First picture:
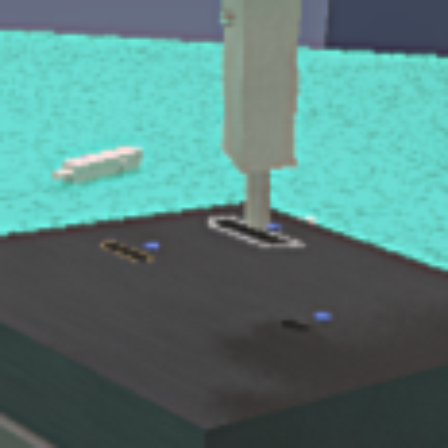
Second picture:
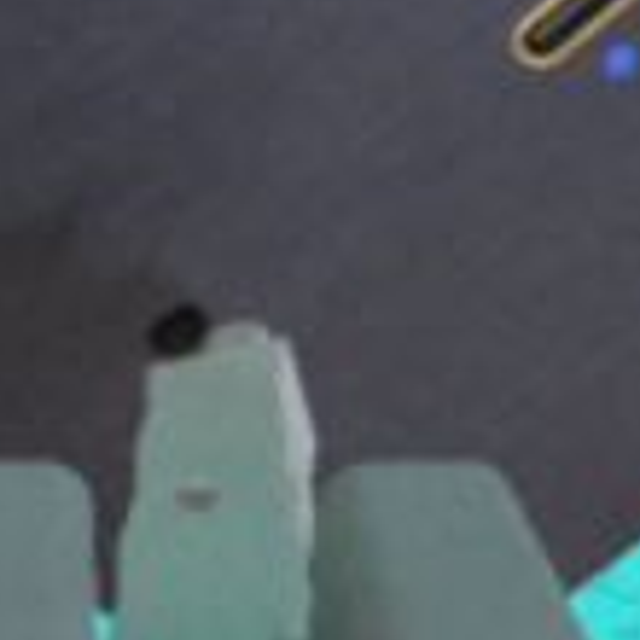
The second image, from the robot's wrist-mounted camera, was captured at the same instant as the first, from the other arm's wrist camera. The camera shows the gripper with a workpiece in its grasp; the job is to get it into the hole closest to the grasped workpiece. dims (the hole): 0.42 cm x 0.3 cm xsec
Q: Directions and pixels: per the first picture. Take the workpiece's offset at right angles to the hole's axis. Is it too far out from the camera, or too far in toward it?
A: Too far out from the camera, 1.3 mm.
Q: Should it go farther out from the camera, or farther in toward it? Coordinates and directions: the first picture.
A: Farther in toward the camera, 1.3 mm.
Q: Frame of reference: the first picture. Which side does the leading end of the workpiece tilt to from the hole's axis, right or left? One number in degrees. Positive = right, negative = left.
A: 4
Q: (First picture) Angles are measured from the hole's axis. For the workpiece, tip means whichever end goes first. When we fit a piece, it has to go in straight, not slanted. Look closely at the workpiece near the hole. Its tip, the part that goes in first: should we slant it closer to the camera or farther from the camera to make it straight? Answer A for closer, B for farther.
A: A
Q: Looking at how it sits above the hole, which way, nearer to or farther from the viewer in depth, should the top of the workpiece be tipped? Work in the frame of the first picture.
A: Away from the viewer
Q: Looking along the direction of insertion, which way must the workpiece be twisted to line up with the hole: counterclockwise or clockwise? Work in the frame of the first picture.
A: counterclockwise
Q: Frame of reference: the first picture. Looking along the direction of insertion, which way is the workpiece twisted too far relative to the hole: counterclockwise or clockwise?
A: clockwise
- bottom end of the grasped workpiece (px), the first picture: (257,222)
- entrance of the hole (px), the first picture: (296,324)
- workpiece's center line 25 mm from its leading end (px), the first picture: (260,21)
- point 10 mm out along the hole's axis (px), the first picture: (305,245)
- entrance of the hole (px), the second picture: (178,332)
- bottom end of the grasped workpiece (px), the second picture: (238,342)
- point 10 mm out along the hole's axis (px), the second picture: (200,414)
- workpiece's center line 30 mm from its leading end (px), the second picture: (216,607)
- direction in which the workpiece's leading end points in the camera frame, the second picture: [0.06, -0.22, 0.97]
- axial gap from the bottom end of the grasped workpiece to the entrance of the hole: 11.7 mm
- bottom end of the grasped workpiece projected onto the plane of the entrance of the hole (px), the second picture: (209,250)
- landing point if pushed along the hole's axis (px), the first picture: (247,315)
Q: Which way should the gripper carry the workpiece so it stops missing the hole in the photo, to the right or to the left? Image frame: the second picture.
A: It should carry it to the left.
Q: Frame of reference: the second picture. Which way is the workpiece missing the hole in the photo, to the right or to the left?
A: It's missing it to the right.
